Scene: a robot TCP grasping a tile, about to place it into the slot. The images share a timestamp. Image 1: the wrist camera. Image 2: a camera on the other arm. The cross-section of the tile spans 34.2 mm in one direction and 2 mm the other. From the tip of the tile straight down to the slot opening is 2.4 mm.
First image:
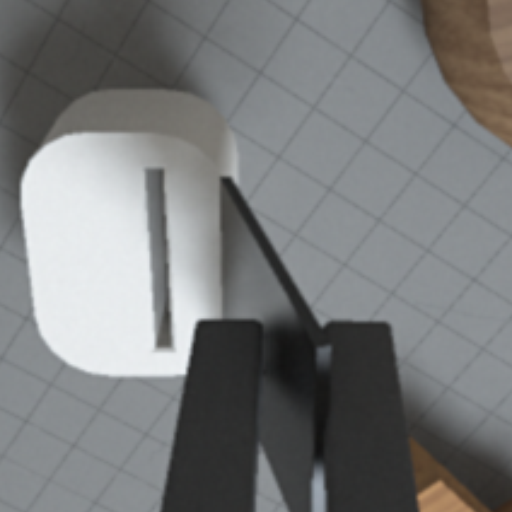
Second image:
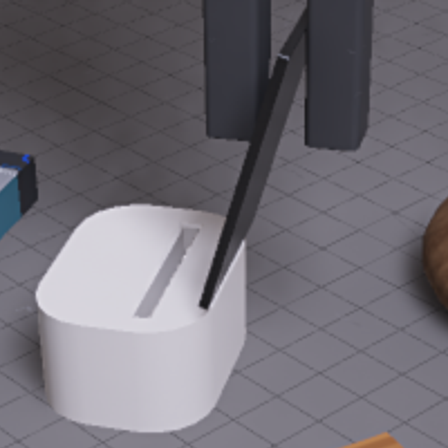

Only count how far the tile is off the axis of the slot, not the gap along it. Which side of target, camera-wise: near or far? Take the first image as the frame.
Near.
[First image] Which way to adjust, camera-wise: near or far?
Far.
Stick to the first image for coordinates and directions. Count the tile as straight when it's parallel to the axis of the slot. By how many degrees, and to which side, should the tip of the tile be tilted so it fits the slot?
16.2° to the right
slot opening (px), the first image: (158, 263)
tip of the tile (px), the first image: (226, 268)
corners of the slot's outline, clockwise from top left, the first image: (143, 168), (163, 169), (172, 349), (154, 349)
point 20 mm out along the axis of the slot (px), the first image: (142, 322)
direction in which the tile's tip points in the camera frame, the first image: [-0.27, -0.45, 0.85]
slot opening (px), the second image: (166, 268)
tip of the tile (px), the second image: (226, 263)
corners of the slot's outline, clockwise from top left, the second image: (183, 224), (198, 226), (148, 316), (131, 314)
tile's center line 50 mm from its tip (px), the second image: (300, 34)
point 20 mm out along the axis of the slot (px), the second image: (162, 177)
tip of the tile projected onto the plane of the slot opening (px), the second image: (226, 274)
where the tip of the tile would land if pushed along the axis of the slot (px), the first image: (227, 261)
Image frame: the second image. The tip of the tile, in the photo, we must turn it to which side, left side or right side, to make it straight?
right
